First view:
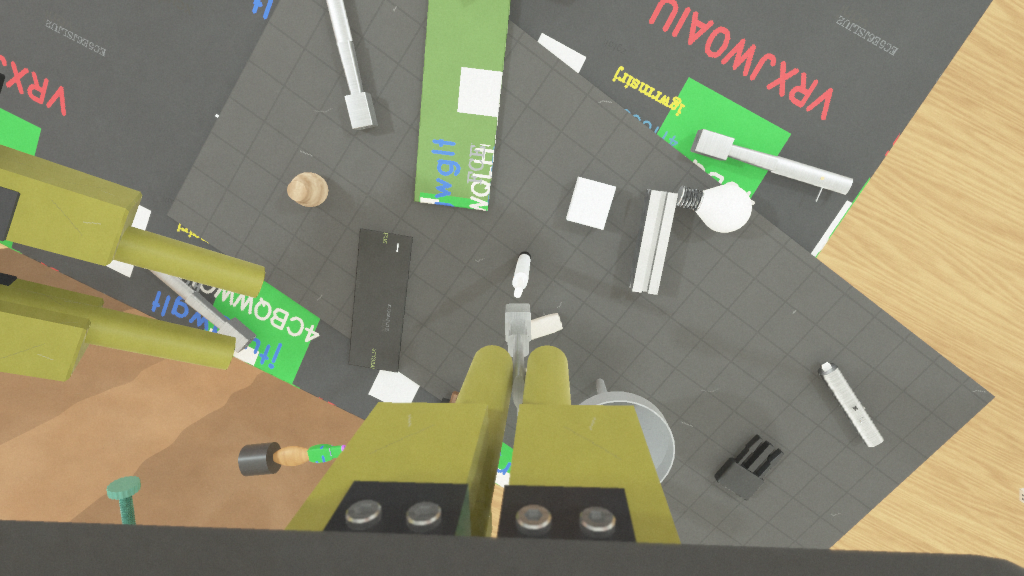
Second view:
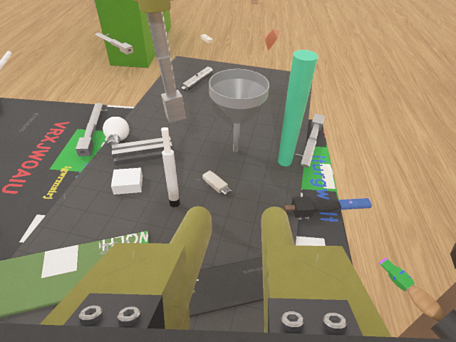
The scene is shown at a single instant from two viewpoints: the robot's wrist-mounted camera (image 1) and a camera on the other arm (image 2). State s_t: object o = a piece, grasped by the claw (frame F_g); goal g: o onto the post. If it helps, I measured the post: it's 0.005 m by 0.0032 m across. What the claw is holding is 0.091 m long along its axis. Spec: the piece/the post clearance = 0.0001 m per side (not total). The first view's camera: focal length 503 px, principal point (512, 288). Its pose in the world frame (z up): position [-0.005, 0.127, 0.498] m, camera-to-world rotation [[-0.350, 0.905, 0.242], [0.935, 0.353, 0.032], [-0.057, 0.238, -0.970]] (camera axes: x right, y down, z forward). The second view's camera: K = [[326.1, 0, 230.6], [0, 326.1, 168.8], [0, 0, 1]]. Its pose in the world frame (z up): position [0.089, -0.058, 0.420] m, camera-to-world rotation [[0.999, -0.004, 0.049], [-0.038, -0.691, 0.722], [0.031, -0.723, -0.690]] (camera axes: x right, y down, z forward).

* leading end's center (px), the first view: (517, 317)
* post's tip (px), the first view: (518, 292)
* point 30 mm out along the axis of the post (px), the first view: (514, 310)
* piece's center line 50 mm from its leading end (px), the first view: (518, 348)
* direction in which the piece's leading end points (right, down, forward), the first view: [0.01, -0.16, 0.99]
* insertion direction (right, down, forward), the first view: [0.06, -0.24, 0.97]
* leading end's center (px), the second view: (176, 117)
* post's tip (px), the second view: (164, 128)
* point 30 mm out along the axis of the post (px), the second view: (159, 92)
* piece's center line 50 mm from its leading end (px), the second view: (162, 50)
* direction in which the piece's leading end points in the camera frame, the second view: [0.06, 0.73, 0.68]
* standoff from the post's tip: 7.8 mm
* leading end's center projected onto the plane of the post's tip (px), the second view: (177, 126)
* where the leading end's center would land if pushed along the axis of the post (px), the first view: (518, 312)

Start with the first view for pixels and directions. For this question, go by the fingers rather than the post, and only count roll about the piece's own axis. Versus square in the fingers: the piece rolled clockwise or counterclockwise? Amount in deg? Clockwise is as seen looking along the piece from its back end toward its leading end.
0°

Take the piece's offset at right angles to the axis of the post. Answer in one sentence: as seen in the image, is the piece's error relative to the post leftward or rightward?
Its error is rightward.

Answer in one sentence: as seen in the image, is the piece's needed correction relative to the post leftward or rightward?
Its needed correction is leftward.

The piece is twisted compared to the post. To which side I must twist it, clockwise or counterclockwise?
Clockwise

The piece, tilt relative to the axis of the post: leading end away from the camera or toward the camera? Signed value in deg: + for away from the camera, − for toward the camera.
+5

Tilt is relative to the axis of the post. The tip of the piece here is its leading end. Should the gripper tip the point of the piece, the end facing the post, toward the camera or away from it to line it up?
Toward the camera

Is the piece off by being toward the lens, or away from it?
Away from the lens, 9.3 mm.

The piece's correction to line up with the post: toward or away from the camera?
Toward
